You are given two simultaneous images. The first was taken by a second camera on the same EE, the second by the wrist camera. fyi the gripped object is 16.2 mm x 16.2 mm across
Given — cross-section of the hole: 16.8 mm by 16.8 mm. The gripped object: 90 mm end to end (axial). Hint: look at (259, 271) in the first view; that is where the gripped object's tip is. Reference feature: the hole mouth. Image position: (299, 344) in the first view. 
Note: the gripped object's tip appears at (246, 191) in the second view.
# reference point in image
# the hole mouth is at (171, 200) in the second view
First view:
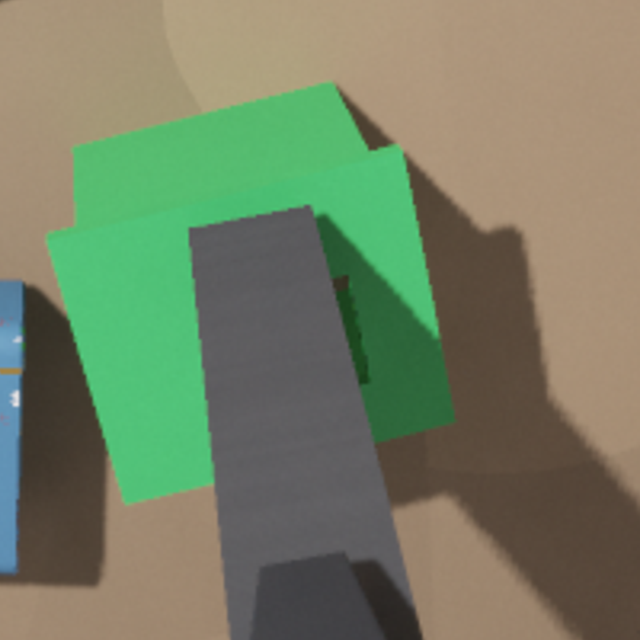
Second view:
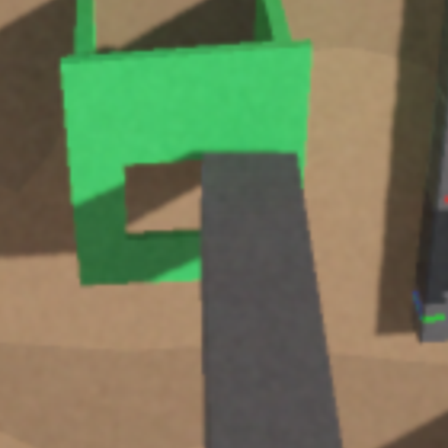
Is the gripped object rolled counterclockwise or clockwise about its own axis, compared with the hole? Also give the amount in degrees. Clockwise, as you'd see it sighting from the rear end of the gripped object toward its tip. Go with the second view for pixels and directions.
Clockwise, 3°
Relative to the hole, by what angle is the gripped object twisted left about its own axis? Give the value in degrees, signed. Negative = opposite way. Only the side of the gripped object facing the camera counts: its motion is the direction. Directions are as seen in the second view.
-3
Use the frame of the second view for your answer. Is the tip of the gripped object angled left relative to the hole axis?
No
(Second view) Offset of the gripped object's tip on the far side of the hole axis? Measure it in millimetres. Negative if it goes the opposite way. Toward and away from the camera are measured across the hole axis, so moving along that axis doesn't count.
-2
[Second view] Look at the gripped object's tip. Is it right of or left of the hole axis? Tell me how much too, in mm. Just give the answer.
Right, 14 mm
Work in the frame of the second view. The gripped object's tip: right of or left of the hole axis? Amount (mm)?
Right, 14 mm
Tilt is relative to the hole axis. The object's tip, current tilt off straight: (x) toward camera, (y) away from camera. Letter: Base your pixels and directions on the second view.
y
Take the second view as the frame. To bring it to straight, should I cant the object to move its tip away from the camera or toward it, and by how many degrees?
Tip toward the camera, 3°
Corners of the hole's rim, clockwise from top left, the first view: (225, 305), (348, 274), (371, 382), (252, 412)
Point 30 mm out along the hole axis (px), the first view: (333, 454)
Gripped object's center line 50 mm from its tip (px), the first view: (299, 487)
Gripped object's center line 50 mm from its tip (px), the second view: (261, 369)
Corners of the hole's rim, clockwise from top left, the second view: (123, 164), (217, 158), (217, 235), (127, 240)
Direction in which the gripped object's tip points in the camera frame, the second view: [0.13, -0.62, 0.77]
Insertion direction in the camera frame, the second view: [0.07, -0.65, 0.75]
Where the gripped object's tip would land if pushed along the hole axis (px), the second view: (245, 182)
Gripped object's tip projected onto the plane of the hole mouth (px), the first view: (257, 262)
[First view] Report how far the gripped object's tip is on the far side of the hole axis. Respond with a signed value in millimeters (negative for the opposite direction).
-13
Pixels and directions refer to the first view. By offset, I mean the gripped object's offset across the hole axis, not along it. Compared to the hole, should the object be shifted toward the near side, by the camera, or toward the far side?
Toward the far side, 13 mm.
